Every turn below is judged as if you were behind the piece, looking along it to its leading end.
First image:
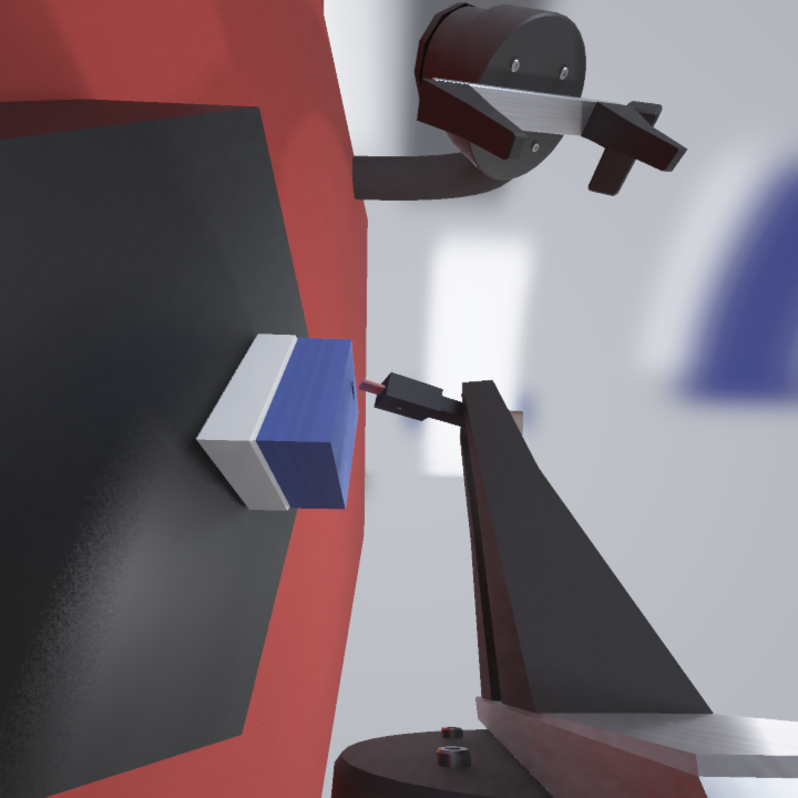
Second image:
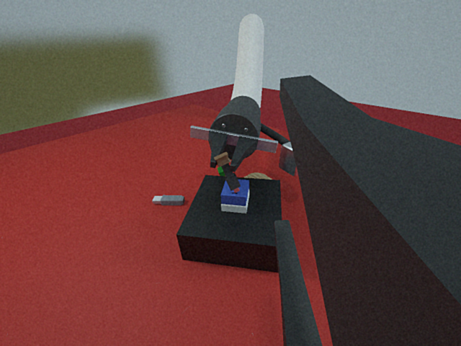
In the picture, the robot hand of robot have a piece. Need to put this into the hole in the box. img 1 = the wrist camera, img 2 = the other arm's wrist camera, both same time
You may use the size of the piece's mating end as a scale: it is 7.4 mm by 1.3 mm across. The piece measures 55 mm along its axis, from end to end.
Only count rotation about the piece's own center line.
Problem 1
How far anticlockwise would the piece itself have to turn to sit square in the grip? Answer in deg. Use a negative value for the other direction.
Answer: -24
